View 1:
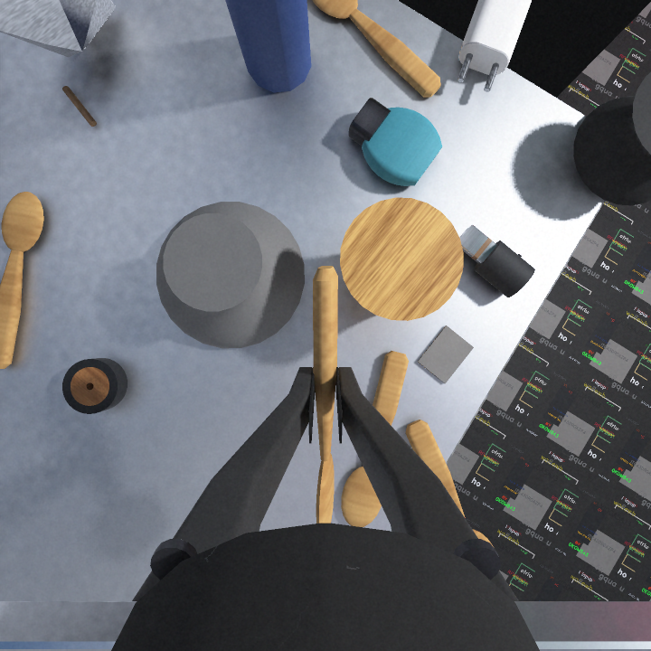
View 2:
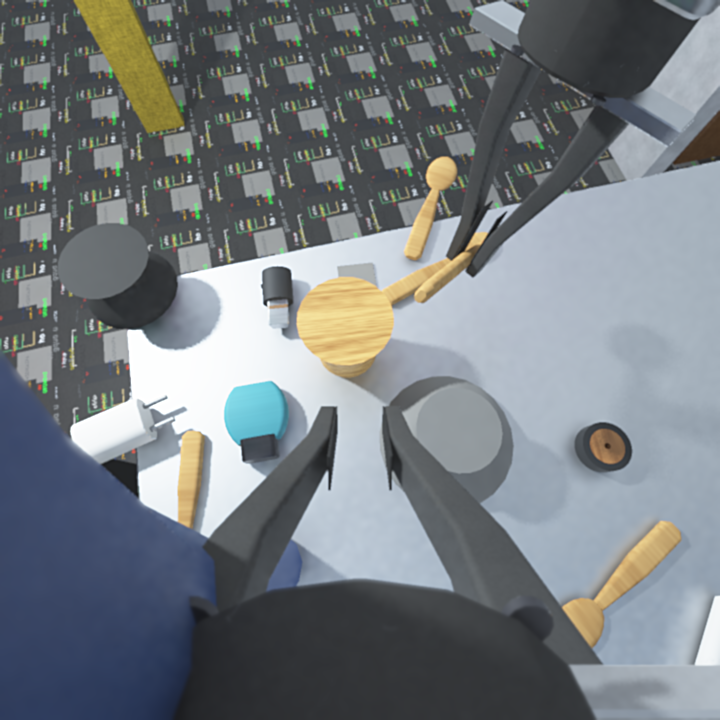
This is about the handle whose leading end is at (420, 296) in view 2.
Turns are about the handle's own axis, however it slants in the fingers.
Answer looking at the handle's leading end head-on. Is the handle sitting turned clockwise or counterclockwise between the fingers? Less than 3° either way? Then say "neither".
Clockwise
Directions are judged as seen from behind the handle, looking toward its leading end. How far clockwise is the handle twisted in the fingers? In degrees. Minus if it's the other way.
-11.0
